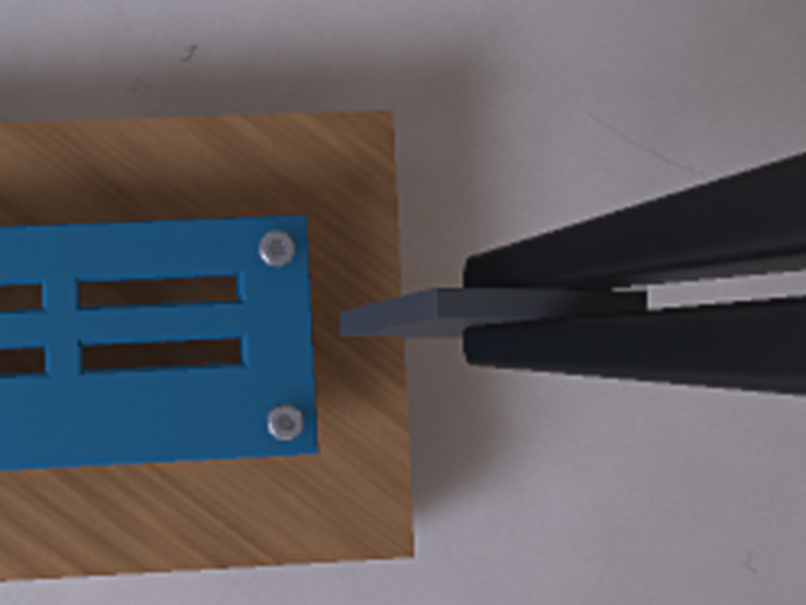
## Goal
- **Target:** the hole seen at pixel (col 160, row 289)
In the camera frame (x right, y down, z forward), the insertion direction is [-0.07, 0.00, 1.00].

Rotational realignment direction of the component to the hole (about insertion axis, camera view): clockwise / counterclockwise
counterclockwise
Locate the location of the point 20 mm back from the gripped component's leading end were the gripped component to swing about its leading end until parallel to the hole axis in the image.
(478, 314)
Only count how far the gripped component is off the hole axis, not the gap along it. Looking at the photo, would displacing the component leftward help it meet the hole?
Yes
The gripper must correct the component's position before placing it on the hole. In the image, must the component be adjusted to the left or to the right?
To the left
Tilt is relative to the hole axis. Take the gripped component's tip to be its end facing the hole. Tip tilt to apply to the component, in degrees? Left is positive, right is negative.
-2°
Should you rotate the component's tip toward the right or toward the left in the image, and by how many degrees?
Toward the right, 2°
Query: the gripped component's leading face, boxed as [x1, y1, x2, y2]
[339, 311, 510, 338]
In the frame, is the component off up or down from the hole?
down
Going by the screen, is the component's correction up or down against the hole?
The correction is up on the screen.
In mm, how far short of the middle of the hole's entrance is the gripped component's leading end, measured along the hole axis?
Unclear from nearly end-on: roughly 14 to 35 mm. A side view would help.
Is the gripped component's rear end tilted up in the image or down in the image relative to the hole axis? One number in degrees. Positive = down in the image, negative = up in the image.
0
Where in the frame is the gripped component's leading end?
(425, 325)
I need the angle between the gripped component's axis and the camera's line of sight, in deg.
21
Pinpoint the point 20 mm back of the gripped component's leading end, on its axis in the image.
(484, 314)
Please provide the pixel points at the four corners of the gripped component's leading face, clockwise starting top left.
(339, 311), (510, 313), (510, 338), (339, 337)
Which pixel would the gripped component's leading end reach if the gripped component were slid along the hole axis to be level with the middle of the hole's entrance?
(375, 334)
